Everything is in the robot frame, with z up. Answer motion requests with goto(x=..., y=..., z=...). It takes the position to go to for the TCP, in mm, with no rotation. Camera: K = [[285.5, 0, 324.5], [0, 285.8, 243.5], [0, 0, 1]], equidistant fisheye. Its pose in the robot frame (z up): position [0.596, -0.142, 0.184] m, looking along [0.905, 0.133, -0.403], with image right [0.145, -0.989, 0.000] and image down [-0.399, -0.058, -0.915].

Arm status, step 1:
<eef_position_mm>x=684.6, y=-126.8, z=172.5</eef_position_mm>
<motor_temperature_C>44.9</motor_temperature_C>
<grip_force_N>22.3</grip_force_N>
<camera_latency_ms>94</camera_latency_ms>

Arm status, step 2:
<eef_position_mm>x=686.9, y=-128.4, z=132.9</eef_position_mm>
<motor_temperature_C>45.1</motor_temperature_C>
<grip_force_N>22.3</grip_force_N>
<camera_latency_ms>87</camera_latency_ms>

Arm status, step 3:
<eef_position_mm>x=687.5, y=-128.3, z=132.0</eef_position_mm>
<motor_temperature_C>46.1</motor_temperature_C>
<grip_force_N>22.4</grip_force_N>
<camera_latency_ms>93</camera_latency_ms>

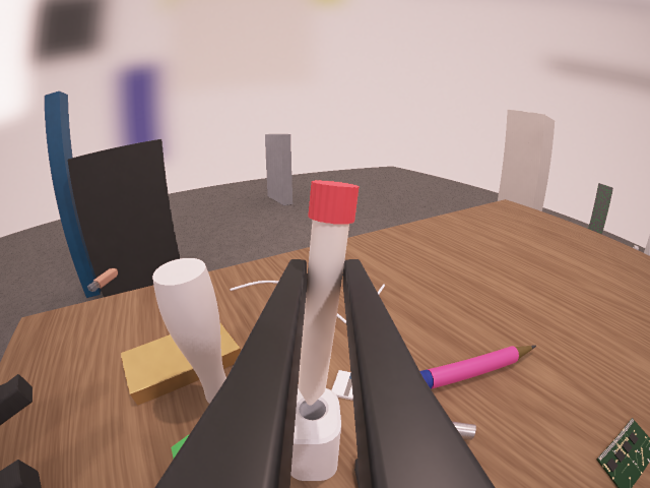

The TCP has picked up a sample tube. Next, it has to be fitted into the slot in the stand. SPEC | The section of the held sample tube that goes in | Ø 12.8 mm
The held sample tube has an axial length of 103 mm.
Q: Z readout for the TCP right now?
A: 132.0 mm
